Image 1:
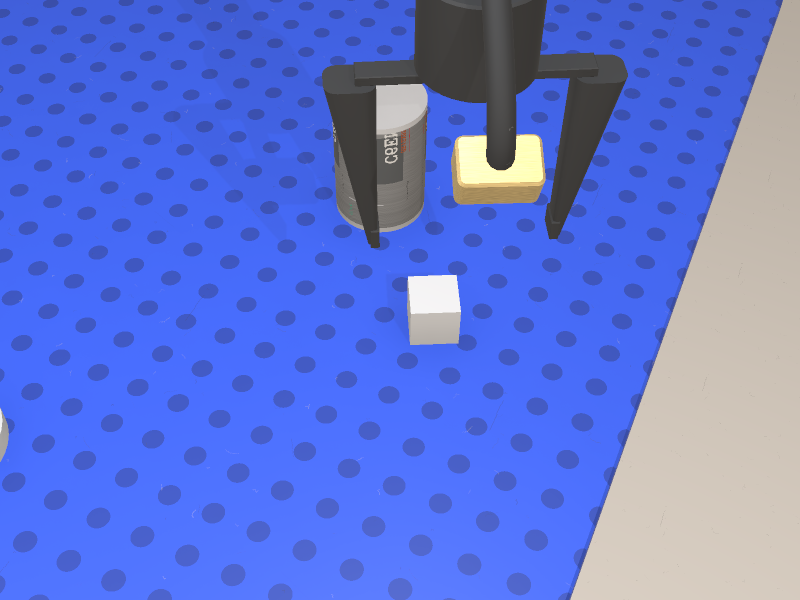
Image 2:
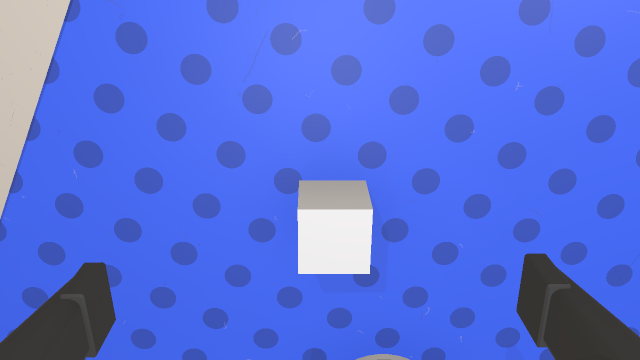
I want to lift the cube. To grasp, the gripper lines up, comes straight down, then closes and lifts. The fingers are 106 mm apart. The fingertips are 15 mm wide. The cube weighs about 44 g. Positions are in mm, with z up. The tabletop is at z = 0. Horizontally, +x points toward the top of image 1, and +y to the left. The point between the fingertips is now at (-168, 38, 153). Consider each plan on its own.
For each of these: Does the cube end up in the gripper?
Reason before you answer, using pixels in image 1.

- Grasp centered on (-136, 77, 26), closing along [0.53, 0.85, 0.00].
Open fingertips: (339, 293) and (462, 352)
Their height above the table: 26 mm
Way in: clear.
The fingers overlap it by 10 mm from their tips.
They only catch its edge, so the first finger pushes it aside.
Answer: No.

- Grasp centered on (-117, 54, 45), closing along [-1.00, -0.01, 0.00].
Open fingertips: (429, 235) and (433, 344)
Their height above the table: 45 mm
Way in: clear.
Between the pads: nothing. They close 8 mm short of it.
Answer: No.

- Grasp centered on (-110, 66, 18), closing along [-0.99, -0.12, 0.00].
Open fingertips: (405, 252) and (423, 358)
Their height above the table: 18 mm
Way in: clear.
The fingers overlap it by 19 mm from their tips.
Width at the pads: 37 mm
Once gripped, the pads press on it head-on.
Weight: about 44 g
Center of mass: (433, 309), 15 mm horizontally from the middle of where it's gripped
The pads can hold that.
Answer: Yes.

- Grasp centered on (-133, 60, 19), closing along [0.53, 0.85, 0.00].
Open fingertips: (362, 297) and (484, 356)
Their height above the table: 19 mm
Way in: clear.
The fingers overlap it by 17 mm from their tips.
They meet a corner or a slope.
That's too steep for friction to hold.
Answer: No.

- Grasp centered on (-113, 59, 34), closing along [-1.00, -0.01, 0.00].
Open fingertips: (422, 241) and (425, 348)
Their height above the table: 34 mm
Way in: clear.
The fingers overlap it by 3 mm from their tips.
Width at the pads: 36 mm
Once gripped, the pads press on it head-on.
Weight: about 44 g
Center of mass: (433, 309), 7 mm horizontally from the middle of where it's gripped
The pads can hold that.
Answer: Yes.

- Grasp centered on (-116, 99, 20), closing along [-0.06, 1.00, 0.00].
Open fingertips: (299, 309) and (440, 304)
Their height above the table: 20 mm
Way in: a finger hits the cube at (443, 299).
Answer: No.
